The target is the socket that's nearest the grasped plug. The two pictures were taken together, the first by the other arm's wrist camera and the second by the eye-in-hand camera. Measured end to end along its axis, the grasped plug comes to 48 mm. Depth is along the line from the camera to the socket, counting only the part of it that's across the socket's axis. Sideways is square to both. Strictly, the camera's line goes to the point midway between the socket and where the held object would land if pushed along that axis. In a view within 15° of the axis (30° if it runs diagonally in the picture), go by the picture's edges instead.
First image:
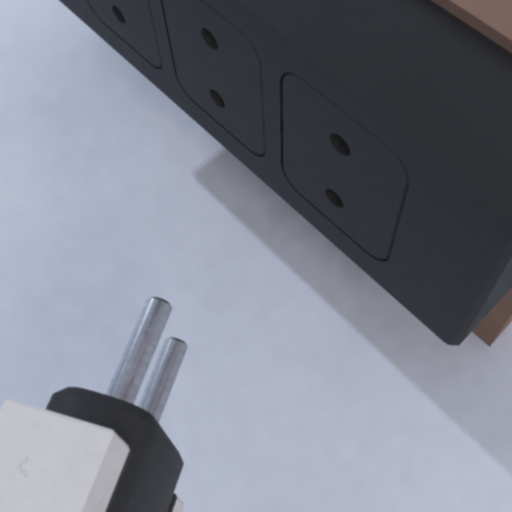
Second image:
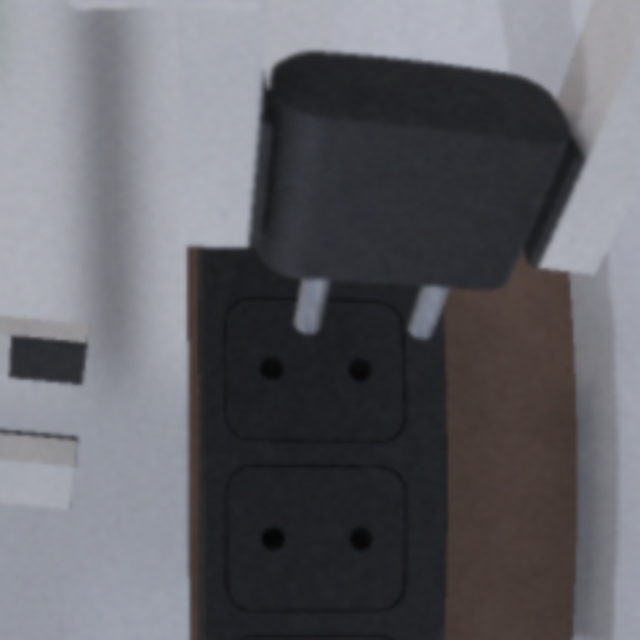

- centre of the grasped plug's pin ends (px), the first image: (169, 322)
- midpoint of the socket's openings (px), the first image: (336, 173)
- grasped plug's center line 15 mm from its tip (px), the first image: (134, 409)
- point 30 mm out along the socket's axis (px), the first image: (218, 273)
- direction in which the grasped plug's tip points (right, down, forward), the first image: [0.26, -0.80, 0.53]
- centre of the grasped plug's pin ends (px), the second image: (364, 327)
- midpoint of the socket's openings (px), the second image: (316, 368)
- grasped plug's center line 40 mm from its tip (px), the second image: (416, 131)
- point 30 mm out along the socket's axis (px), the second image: (340, 342)
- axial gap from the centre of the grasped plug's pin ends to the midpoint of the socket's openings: 41.5 mm
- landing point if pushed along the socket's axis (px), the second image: (325, 368)
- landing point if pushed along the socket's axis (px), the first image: (337, 179)
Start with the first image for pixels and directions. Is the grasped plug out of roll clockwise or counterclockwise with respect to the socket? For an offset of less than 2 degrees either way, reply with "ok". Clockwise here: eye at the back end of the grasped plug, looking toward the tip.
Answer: ok
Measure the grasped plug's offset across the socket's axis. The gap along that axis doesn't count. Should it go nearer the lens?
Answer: Yes
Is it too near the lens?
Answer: No
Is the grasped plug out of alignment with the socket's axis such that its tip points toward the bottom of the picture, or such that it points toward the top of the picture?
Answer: up
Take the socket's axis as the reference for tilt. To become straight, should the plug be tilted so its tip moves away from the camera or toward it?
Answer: It should be tilted so its tip moves toward the camera.
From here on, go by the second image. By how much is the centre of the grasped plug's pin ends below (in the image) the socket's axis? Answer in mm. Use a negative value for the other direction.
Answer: -0.3
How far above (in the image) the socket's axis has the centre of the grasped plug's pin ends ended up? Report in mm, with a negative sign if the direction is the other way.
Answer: 0.3
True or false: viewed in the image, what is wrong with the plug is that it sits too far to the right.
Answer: True
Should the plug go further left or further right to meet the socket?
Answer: left
